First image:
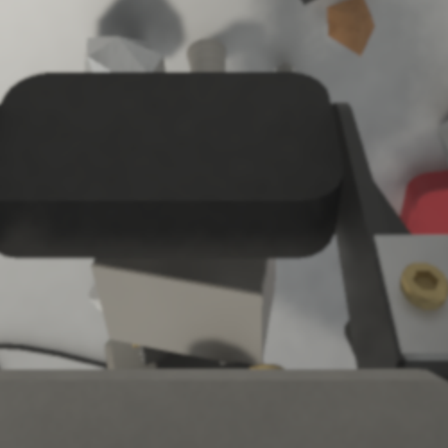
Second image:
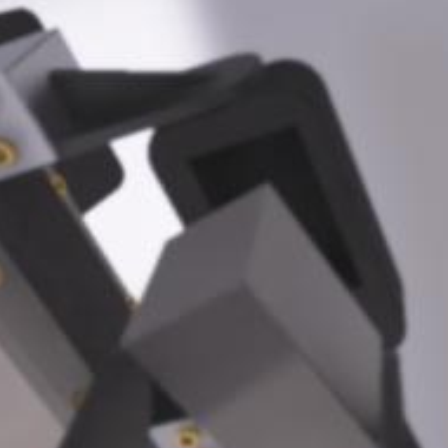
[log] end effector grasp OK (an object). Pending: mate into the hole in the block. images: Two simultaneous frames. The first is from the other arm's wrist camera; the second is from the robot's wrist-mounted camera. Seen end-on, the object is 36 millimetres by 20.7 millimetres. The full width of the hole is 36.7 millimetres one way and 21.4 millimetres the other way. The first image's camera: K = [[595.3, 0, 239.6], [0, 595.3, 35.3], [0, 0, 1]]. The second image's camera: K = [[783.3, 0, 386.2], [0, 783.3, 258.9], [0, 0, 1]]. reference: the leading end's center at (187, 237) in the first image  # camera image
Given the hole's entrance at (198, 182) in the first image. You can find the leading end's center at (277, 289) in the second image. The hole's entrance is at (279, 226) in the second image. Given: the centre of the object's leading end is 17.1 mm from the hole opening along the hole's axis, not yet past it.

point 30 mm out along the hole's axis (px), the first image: (203, 274)
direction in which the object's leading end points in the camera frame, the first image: [-0.01, -0.83, -0.56]
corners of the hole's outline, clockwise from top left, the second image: (185, 159), (295, 124), (364, 286), (265, 314)
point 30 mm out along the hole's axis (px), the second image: (262, 321)
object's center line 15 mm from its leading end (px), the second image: (268, 342)
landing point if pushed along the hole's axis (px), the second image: (286, 238)
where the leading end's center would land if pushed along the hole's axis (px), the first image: (183, 182)
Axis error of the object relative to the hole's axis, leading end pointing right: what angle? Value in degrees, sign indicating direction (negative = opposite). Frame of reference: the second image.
0
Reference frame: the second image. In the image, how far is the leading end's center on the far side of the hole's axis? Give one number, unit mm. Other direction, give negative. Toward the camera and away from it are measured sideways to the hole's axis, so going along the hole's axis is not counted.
+2.5
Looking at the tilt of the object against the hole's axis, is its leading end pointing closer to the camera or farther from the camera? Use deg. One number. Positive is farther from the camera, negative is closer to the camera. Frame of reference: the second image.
+1
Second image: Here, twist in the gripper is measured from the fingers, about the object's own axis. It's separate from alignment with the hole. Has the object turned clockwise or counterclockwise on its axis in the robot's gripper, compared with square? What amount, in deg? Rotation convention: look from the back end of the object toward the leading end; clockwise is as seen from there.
32 degrees counterclockwise
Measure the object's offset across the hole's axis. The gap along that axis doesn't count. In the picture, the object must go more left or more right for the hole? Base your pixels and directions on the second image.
More left
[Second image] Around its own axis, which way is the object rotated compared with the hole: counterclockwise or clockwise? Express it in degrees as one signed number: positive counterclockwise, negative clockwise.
+12
